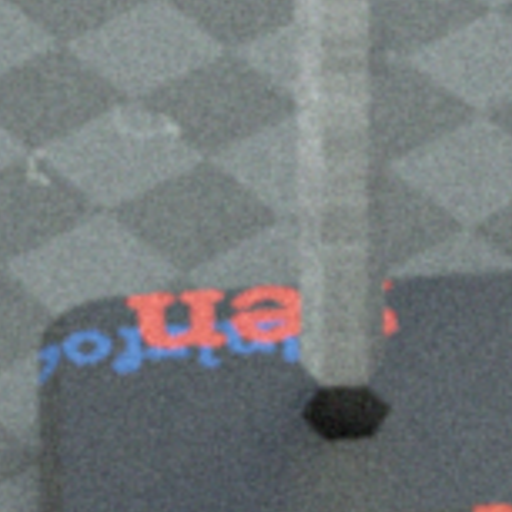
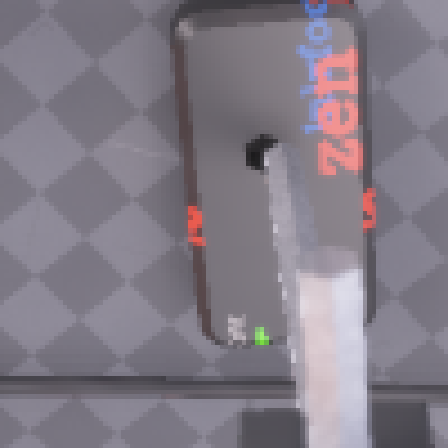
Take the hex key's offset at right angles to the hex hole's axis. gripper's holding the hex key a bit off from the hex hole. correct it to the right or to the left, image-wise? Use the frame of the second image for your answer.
to the left

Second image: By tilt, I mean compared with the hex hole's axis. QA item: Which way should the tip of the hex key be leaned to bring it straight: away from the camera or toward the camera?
The tip should be leaned 2° away from the camera.

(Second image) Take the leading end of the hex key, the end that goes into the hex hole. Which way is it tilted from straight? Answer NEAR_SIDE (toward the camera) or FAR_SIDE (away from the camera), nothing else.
NEAR_SIDE
